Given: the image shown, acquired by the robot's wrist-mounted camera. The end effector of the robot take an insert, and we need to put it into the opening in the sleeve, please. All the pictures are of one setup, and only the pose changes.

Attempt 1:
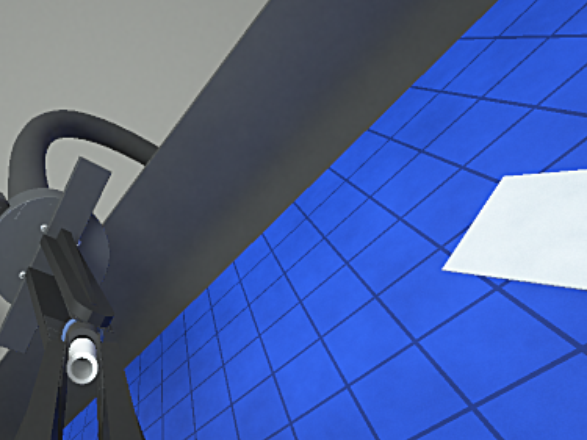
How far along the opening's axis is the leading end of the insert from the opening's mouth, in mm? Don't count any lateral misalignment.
Can't tell exactly when looking along the axis: about 1 to 16 mm. A side view would help.

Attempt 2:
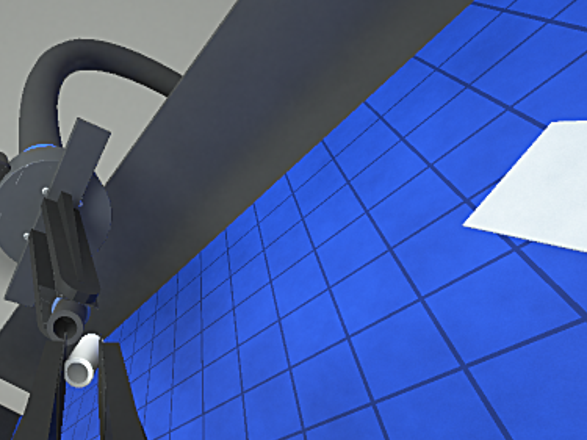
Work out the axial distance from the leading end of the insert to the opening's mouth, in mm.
17 mm

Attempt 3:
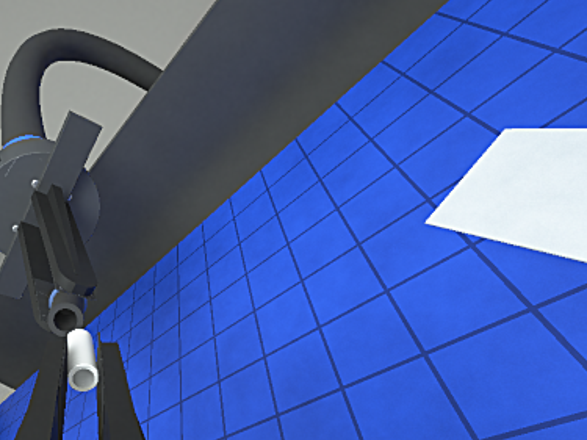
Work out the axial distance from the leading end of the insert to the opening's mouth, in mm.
21 mm

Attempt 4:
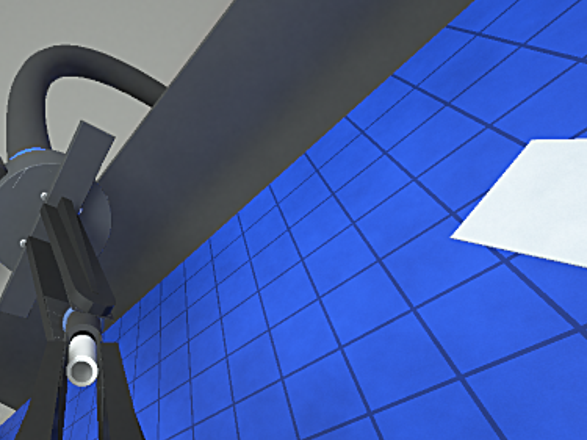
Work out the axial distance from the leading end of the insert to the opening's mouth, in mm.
5 mm

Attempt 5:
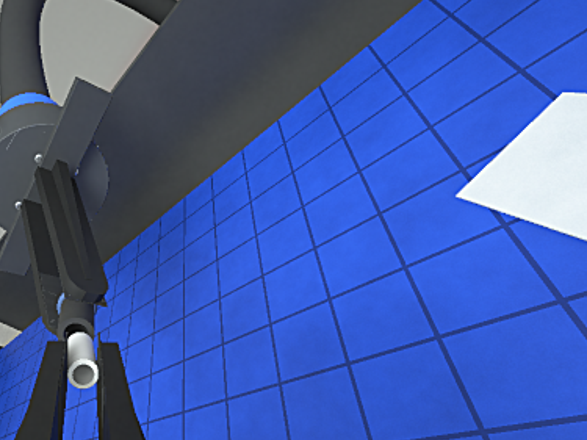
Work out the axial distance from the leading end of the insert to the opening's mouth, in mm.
11 mm

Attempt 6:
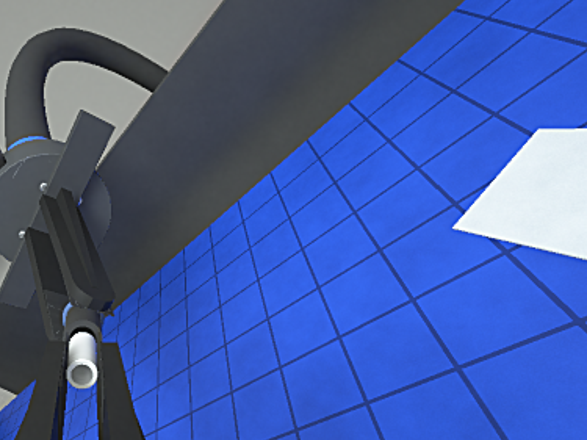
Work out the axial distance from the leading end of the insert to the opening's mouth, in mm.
5 mm

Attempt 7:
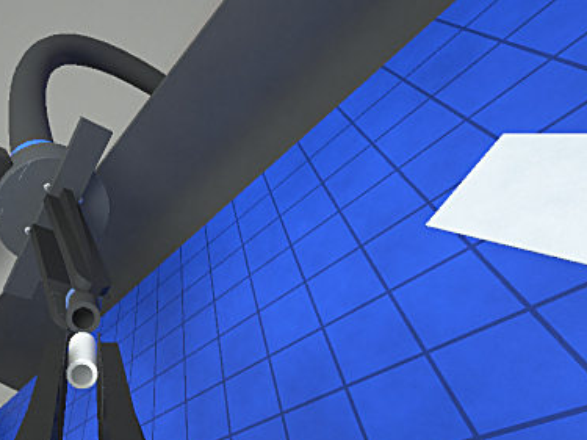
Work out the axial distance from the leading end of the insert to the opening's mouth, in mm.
28 mm
